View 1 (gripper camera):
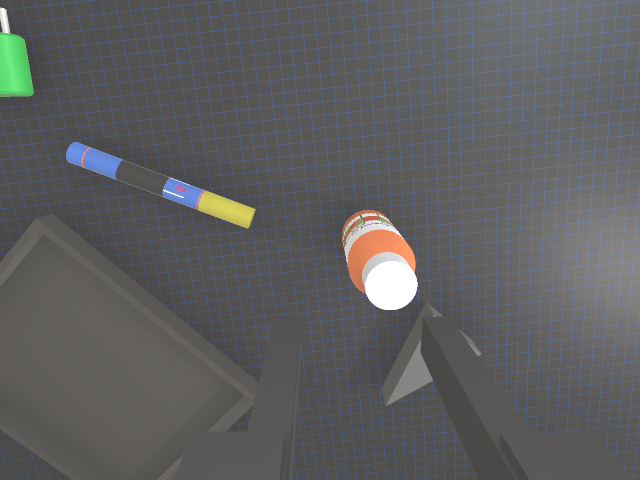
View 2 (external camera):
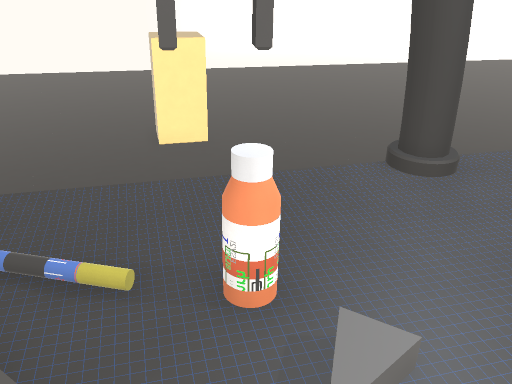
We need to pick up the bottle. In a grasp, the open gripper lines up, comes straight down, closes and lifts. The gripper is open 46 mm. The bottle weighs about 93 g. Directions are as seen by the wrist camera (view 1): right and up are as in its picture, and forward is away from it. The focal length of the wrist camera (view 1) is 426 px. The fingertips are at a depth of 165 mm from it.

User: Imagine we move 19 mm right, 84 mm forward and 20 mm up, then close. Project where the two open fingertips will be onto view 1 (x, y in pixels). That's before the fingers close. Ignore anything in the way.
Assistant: [340, 266] and [418, 267]

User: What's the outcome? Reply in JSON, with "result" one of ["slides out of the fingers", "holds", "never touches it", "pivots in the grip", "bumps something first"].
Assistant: {"result": "holds"}

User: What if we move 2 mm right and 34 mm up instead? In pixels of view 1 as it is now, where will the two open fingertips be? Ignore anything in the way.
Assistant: [308, 243] and [426, 243]

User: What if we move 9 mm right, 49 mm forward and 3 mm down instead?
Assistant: [324, 316] and [415, 316]

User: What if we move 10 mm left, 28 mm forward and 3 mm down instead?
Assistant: [283, 324] and [384, 324]

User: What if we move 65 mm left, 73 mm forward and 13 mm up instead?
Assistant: [190, 279] and [272, 280]

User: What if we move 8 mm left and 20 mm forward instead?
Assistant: [284, 321] and [390, 322]

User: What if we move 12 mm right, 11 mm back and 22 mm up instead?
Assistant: [332, 277] and [459, 277]
